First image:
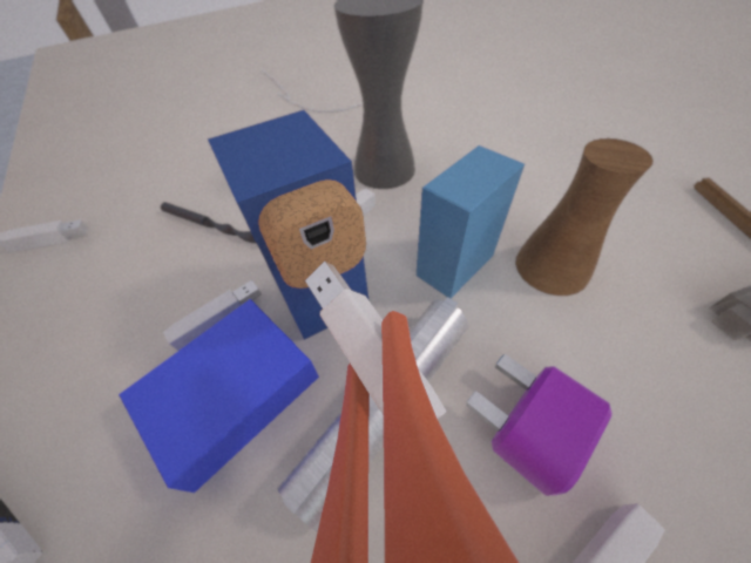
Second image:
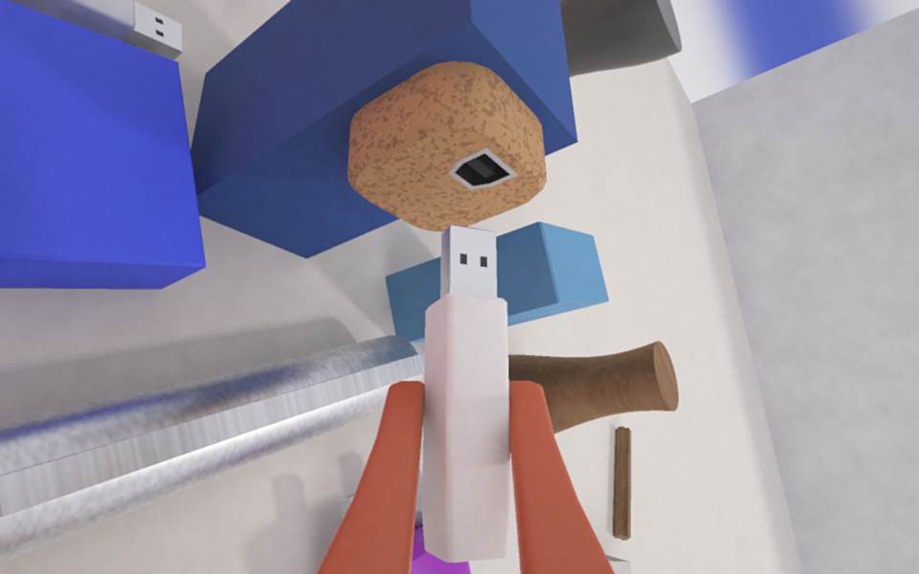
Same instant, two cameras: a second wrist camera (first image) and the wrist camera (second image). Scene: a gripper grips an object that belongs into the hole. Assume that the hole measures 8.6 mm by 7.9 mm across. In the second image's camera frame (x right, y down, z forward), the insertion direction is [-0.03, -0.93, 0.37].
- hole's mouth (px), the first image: x=318, y=233
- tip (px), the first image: x=322, y=273
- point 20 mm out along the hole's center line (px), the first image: x=345, y=275
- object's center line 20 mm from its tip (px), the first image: x=357, y=326
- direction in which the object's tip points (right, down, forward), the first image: [-0.54, -0.70, 0.46]
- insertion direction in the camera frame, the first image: [-0.48, -0.68, 0.55]
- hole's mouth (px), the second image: x=480, y=171
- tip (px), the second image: x=465, y=235
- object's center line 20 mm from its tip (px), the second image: x=465, y=352
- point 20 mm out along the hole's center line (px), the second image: x=485, y=269
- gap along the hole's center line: 15.5 mm
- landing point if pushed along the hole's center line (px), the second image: x=462, y=158
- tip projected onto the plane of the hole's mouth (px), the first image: x=302, y=240

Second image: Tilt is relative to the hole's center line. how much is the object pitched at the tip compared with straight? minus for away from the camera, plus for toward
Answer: +6°

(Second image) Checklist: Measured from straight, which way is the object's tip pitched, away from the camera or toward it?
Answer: The tip is pitched 6° toward the camera.

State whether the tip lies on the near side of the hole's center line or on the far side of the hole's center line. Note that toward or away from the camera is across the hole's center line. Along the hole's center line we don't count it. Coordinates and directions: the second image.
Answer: near side

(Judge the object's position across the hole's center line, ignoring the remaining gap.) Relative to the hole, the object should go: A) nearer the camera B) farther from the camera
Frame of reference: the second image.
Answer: B

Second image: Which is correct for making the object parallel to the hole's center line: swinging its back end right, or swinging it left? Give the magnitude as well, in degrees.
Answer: 2° right

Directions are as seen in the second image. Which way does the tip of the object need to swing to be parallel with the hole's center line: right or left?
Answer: left

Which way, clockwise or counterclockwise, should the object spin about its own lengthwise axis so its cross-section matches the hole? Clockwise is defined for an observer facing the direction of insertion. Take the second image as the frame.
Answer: clockwise

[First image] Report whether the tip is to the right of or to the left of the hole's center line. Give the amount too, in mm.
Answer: 5.4 mm left
